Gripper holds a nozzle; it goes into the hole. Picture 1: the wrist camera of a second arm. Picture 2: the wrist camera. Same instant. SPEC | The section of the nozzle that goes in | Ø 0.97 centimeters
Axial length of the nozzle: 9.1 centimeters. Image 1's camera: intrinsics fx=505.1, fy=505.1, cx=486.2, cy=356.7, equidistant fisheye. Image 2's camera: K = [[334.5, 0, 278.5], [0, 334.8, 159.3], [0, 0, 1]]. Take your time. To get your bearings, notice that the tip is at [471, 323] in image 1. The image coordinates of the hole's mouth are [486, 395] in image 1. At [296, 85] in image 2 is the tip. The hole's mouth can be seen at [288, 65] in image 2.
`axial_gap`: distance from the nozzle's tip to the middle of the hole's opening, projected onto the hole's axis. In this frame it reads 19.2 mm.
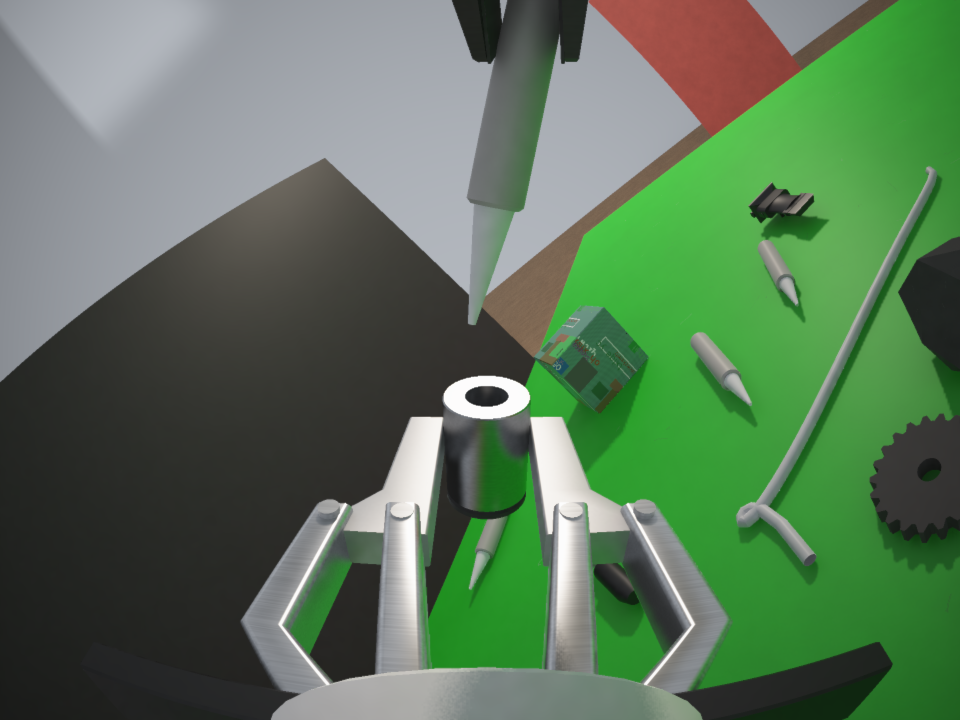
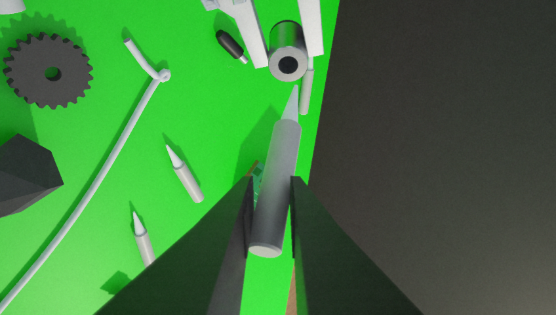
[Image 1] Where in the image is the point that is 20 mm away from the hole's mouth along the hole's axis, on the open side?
[486, 322]
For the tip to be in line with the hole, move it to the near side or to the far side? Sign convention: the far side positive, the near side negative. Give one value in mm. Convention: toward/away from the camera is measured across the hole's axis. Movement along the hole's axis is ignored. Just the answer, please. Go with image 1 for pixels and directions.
-1
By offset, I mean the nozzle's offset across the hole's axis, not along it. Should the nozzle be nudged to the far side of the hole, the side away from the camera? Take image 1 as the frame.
No
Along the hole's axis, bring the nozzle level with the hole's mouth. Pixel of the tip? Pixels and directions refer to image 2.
[294, 66]
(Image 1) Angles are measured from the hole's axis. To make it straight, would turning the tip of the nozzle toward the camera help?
No
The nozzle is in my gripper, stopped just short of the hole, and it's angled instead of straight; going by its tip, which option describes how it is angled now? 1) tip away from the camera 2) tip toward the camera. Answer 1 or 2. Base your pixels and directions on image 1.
2
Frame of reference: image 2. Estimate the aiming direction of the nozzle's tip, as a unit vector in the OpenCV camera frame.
[0.16, -0.81, 0.56]
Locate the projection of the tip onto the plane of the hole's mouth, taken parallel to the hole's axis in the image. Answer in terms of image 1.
[472, 393]
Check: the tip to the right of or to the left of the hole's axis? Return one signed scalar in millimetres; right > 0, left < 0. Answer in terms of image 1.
-4
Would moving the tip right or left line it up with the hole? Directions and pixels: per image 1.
Right
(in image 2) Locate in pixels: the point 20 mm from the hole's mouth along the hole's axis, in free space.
[288, 85]
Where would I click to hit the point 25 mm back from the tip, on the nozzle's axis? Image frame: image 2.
[289, 121]
